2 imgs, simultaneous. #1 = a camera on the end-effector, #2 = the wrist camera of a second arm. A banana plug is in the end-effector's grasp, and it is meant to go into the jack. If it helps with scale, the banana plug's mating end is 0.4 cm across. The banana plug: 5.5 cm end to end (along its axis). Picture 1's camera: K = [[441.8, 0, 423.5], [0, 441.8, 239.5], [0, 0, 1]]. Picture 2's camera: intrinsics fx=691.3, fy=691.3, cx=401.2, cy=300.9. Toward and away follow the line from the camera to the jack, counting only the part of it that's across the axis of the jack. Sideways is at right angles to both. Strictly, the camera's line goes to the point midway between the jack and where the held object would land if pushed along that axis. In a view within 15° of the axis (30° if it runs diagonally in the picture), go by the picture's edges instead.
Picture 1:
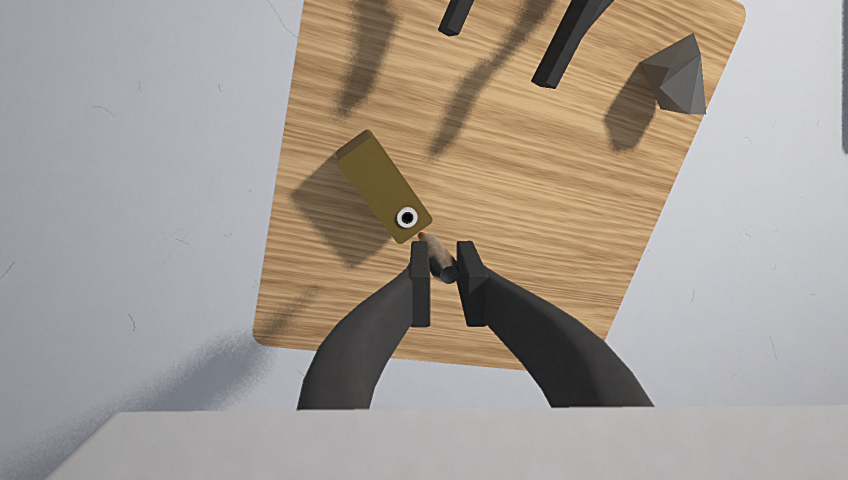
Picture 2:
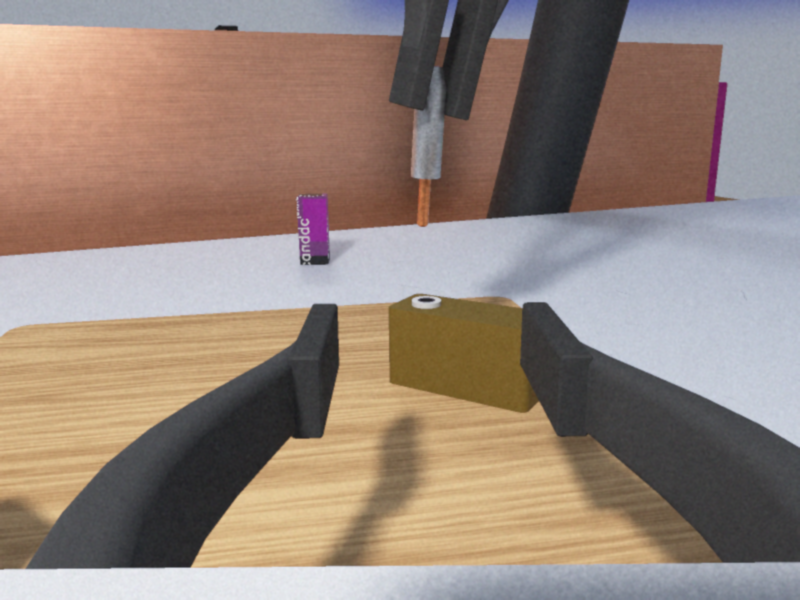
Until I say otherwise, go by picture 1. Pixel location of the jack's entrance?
(407, 217)

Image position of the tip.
(421, 235)

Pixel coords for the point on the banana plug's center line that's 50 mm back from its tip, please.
(446, 270)

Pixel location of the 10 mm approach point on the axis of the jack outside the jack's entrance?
(410, 223)

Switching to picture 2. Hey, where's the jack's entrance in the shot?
(426, 300)

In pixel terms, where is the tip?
(422, 226)

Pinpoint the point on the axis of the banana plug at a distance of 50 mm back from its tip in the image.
(431, 81)

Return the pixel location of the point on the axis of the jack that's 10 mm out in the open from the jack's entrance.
(426, 274)

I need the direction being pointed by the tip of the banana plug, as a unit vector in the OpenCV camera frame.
[-0.05, 0.94, 0.35]

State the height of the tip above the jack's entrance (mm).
28.2 mm

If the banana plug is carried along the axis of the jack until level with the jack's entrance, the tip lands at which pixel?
(422, 300)

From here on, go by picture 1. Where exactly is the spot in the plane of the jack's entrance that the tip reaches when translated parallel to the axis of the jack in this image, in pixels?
(410, 217)

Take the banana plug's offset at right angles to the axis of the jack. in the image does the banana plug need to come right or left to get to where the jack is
left

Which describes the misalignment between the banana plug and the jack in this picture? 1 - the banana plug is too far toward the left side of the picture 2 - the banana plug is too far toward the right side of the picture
2

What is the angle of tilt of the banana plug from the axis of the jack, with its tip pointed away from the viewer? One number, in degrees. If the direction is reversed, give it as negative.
5
